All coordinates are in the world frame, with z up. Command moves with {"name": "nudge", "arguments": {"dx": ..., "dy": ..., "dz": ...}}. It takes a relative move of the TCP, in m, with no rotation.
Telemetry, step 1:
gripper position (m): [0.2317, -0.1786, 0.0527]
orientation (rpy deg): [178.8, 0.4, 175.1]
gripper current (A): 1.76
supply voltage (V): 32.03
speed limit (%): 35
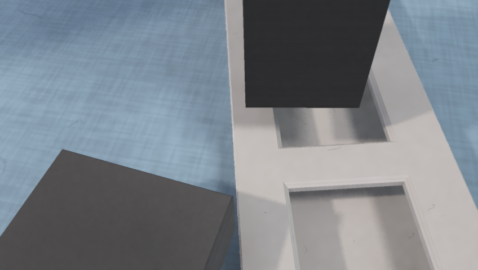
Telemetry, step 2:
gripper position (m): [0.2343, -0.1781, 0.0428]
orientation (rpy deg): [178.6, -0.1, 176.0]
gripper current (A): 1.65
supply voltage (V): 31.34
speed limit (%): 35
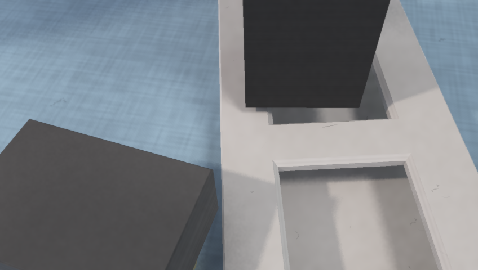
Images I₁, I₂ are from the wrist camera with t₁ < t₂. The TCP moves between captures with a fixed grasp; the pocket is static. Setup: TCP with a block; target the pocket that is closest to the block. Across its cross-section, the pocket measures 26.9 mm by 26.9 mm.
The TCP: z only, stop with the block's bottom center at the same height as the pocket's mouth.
{"name": "nudge", "arguments": {"dx": 0.0000, "dy": 0.0000, "dz": -0.0025}}

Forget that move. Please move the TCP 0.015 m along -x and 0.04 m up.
{"name": "nudge", "arguments": {"dx": -0.0150, "dy": 0.0000, "dz": 0.0400}}

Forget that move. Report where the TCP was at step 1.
[0.2317, -0.1786, 0.0527]
